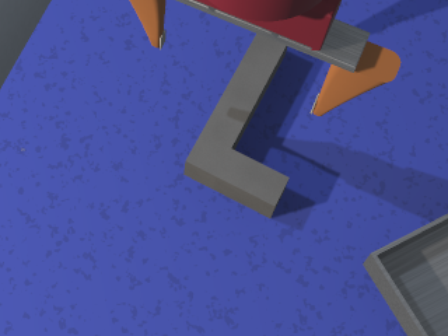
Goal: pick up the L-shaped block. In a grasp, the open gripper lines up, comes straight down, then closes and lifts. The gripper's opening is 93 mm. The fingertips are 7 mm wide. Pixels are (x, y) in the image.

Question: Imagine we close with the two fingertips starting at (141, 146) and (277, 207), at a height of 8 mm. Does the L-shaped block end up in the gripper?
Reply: No
